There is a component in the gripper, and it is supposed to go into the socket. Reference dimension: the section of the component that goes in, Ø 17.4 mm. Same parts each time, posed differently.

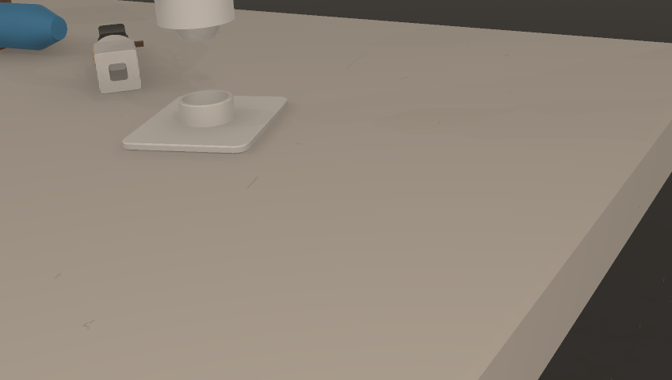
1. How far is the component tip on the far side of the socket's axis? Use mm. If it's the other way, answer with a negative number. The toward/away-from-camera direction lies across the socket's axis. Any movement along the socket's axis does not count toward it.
0.0
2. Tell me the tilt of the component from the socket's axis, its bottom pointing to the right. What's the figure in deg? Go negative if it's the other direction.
0
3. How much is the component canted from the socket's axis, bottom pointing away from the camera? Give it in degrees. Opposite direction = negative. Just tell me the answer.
0
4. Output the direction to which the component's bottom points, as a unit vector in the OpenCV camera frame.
[0.05, 0.92, 0.40]

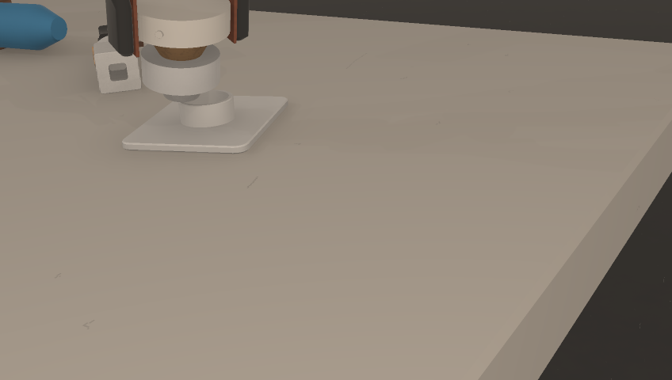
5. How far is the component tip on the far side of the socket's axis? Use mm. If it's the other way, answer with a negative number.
-5.3
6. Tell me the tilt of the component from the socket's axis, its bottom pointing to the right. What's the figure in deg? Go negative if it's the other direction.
-6
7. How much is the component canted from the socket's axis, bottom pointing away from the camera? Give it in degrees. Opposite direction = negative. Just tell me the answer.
+9
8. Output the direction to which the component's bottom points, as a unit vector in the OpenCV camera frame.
[-0.07, 0.85, 0.52]

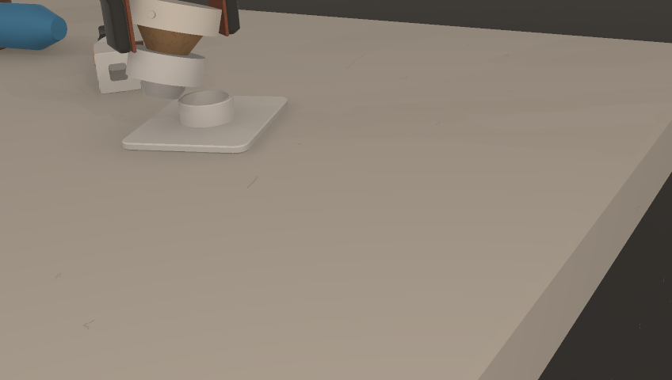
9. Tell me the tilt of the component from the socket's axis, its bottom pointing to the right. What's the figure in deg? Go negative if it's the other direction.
-15
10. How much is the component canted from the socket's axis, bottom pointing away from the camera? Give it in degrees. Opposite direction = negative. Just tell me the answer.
-8
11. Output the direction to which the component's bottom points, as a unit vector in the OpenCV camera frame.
[-0.18, 0.96, 0.22]

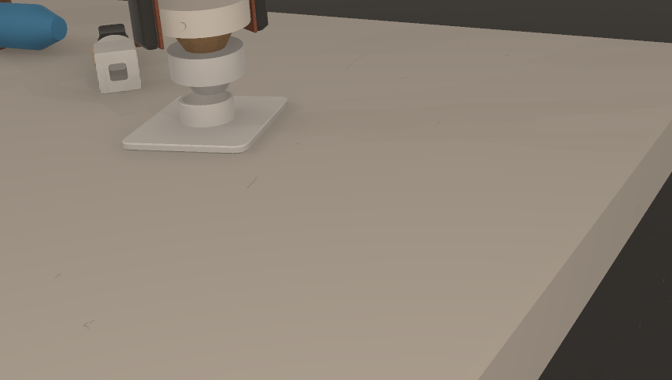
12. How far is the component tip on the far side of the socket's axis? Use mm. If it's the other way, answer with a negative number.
+0.9
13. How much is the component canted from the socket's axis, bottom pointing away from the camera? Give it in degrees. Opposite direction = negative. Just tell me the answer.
+5
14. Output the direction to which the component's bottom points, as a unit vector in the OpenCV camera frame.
[0.04, 0.88, 0.47]

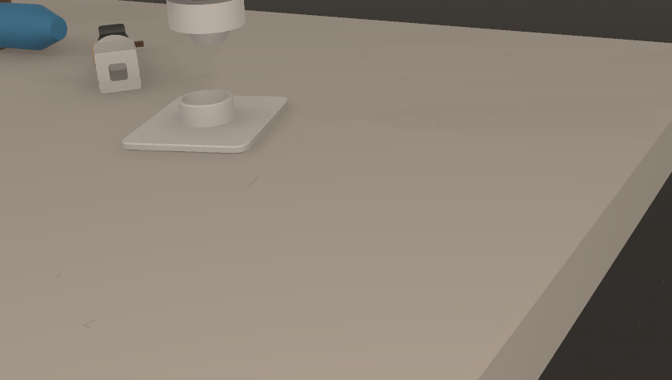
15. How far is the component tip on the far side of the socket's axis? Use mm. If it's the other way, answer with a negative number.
+3.9
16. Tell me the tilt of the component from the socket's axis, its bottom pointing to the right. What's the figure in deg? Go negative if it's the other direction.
-1
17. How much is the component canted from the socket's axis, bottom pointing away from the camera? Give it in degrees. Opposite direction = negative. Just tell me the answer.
+3
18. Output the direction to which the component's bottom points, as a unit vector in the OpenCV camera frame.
[0.03, 0.90, 0.43]

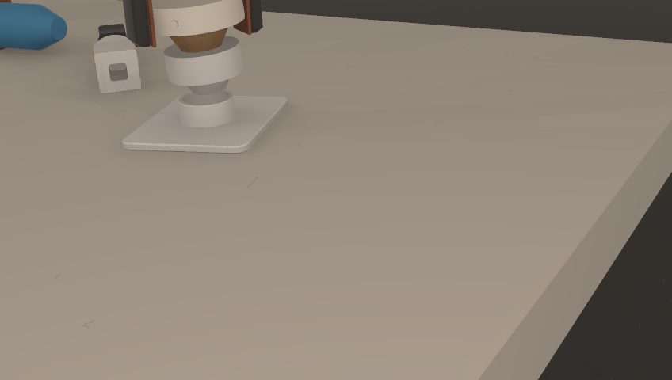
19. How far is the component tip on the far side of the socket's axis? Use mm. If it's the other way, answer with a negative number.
+0.6
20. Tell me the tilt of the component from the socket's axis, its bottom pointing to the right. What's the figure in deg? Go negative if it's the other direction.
+3
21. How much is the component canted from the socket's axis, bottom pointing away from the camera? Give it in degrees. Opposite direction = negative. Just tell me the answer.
+1
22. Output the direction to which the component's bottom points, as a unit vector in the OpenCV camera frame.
[0.11, 0.90, 0.43]

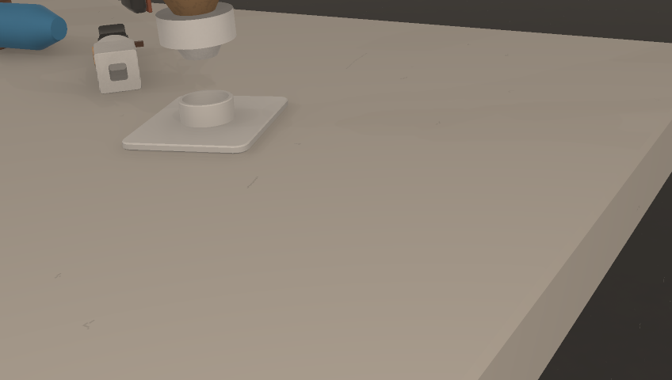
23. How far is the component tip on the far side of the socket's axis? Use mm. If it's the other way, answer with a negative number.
0.0
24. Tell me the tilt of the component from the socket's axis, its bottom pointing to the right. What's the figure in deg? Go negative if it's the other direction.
+1
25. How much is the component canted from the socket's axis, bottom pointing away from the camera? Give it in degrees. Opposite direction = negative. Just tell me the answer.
+2
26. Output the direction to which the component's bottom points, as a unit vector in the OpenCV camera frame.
[0.07, 0.90, 0.43]

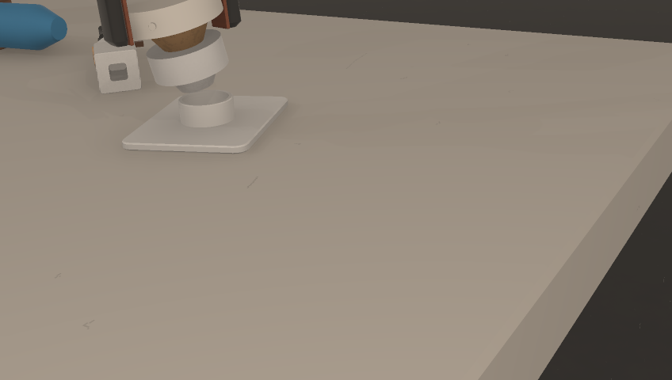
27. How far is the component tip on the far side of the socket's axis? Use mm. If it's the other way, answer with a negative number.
-2.1
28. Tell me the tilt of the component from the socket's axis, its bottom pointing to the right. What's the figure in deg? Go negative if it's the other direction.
+11
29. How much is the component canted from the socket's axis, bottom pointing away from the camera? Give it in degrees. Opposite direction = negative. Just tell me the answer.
+4
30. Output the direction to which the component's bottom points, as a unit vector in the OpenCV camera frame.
[0.22, 0.85, 0.47]
